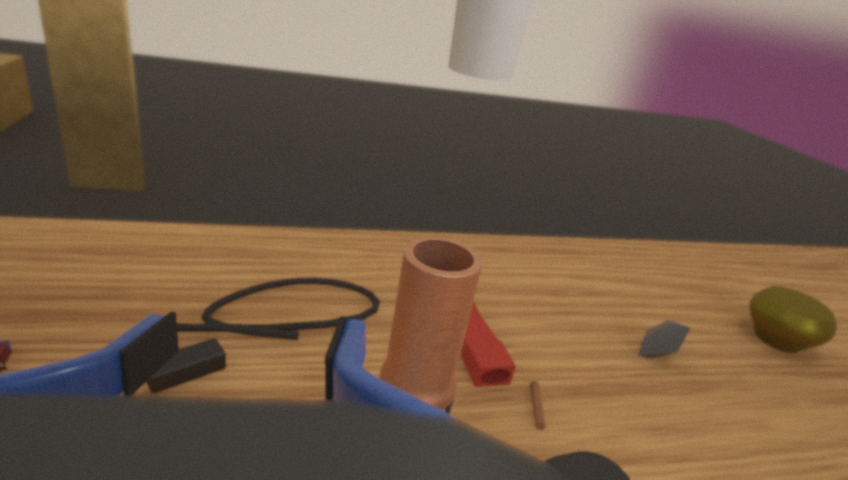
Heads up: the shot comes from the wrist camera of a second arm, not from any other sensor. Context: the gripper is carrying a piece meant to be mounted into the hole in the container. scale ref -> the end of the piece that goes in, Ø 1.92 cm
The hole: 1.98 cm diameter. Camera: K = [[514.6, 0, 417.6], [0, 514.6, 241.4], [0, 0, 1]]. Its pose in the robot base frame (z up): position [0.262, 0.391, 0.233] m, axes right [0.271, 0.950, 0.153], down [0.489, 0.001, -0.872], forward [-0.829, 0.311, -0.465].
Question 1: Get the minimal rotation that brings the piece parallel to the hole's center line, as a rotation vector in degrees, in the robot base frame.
[-1, -3, 0]
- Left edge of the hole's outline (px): [413, 248]
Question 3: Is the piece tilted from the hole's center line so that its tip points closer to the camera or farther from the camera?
Farther
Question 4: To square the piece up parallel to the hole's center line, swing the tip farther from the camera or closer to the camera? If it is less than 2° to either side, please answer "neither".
Closer
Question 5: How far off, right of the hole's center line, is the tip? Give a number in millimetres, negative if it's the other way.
-0.3
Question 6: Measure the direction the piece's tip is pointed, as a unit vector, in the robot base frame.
[-0.05, 0.02, -1.00]
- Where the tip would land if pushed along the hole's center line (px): [443, 252]
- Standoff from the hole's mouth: 56.7 mm
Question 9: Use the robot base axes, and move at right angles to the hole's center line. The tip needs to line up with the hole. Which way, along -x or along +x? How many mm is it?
1.9 mm +x
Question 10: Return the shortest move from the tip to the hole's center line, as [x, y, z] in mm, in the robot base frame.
[1.9, -0.6, 0.0]
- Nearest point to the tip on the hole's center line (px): [480, 72]
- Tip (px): [480, 71]
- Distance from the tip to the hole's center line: 2.0 mm
